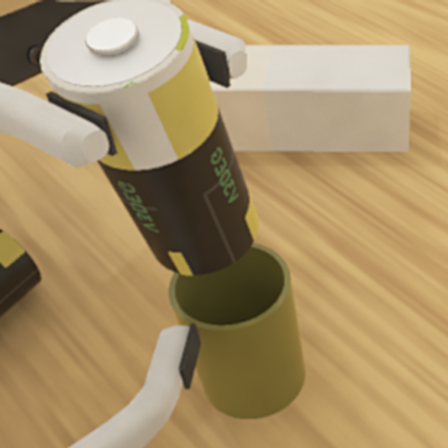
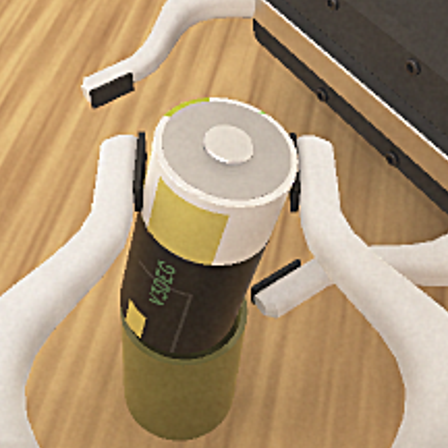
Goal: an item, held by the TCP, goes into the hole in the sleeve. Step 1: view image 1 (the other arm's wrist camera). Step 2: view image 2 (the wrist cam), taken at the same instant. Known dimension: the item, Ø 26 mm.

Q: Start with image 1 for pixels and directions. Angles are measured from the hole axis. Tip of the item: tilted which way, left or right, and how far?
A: 7° to the right
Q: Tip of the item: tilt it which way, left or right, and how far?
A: 7° to the left
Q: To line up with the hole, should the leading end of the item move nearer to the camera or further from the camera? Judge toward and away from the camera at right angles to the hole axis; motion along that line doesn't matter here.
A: Nearer
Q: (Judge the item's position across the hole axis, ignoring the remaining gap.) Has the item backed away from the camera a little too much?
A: Yes
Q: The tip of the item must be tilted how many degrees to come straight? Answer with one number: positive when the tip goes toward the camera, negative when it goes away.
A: +5°
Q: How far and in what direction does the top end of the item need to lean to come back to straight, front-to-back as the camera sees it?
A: 5° away from the camera
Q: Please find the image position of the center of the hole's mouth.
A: (230, 283)
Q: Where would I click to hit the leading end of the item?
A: (205, 232)
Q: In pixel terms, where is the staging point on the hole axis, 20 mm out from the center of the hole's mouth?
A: (213, 221)
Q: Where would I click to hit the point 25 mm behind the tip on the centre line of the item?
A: (166, 151)
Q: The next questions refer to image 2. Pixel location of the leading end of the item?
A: (178, 301)
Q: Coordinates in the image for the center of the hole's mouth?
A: (184, 308)
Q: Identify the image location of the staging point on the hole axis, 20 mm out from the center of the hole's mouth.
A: (187, 258)
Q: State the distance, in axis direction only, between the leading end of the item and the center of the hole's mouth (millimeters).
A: 12.5
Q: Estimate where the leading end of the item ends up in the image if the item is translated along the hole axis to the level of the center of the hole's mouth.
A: (176, 331)
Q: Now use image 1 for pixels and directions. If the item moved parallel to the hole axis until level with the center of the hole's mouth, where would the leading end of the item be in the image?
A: (215, 269)
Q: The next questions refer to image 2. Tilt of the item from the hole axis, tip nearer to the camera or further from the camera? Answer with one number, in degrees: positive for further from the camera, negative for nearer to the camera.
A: 0
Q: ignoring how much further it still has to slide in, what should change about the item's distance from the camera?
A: make it farther
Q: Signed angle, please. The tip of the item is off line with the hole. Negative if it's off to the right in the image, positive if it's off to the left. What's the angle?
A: 8°
